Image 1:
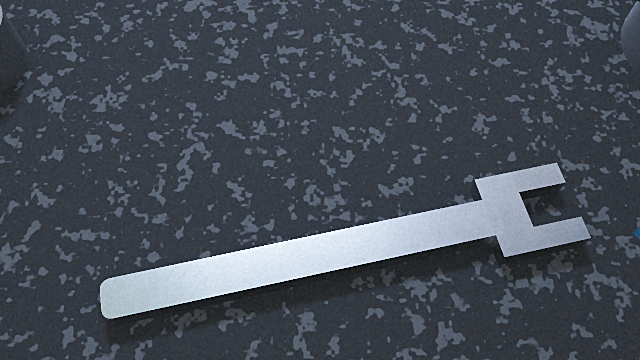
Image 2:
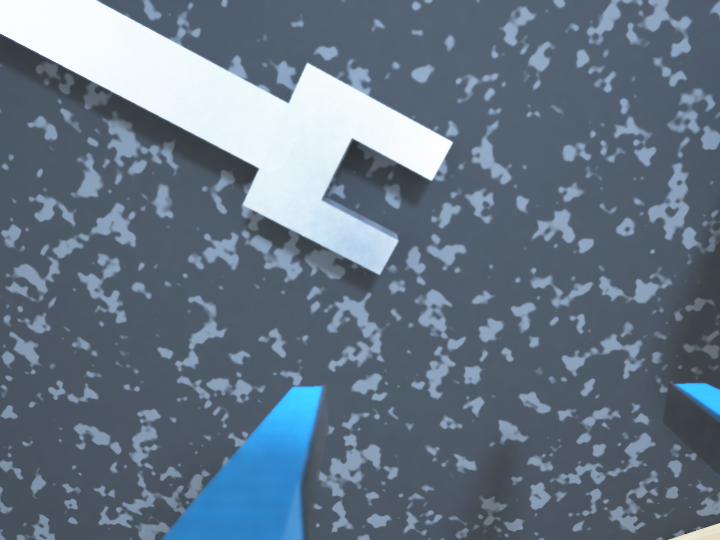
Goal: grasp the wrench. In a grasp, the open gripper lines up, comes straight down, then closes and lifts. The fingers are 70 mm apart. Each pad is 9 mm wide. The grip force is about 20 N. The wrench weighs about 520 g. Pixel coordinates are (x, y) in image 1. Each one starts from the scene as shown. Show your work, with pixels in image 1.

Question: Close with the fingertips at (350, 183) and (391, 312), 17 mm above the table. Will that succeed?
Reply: Way in: clear.
Between the pads: nothing. They close 5 mm short of it.
Answer: No

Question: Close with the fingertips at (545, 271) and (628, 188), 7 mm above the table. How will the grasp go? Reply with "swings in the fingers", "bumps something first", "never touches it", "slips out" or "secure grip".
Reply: Way in: clear.
The fingers overlap it by 4 mm from their tips.
They meet a corner or a slope.
That's too steep for friction to hold.
Answer: slips out

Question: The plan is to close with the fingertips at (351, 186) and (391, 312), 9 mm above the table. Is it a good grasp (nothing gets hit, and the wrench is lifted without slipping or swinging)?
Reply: Way in: clear.
The fingers overlap it by 3 mm from their tips.
Width at the pads: 20 mm
Once gripped, the pads press on it head-on.
Weight: about 520 g
Center of mass: (368, 247), 1 mm horizontally from the middle of where it's gripped
The pads can hold that.
Answer: Yes

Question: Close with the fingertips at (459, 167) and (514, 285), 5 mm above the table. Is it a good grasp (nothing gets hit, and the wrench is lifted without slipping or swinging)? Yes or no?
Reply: Way in: clear.
The fingers overlap it by 7 mm from their tips.
Width at the pads: 44 mm
Once gripped, the pads press on it head-on.
Weight: about 520 g
Center of mass: (368, 247), 64 mm horizontally from the middle of where it's gripped
That's more twist than the pads can resist.
Answer: No

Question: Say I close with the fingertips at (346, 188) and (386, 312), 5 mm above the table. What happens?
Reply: Way in: clear.
The fingers overlap it by 7 mm from their tips.
Width at the pads: 19 mm
Once gripped, the pads press on it head-on.
Weight: about 520 g
Center of mass: (368, 247), 2 mm horizontally from the middle of where it's gripped
The pads can hold that.
Answer: It's held firmly, and lifts cleanly.
